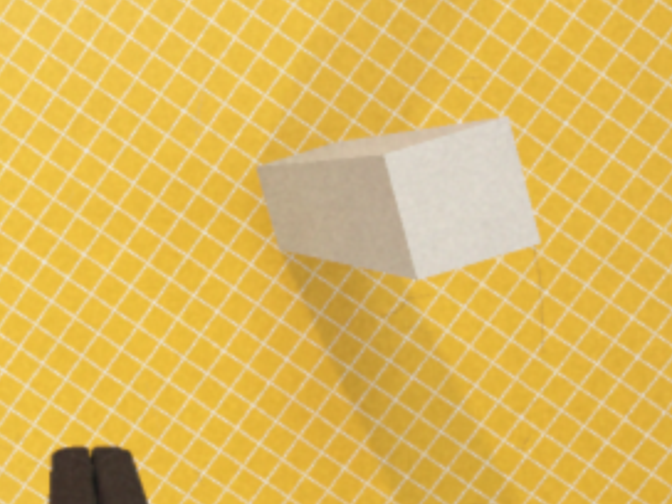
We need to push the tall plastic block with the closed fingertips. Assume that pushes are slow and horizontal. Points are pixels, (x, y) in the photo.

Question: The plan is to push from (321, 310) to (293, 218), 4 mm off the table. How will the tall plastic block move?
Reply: It slides, and turns clockwise by about 25° (seen from above).
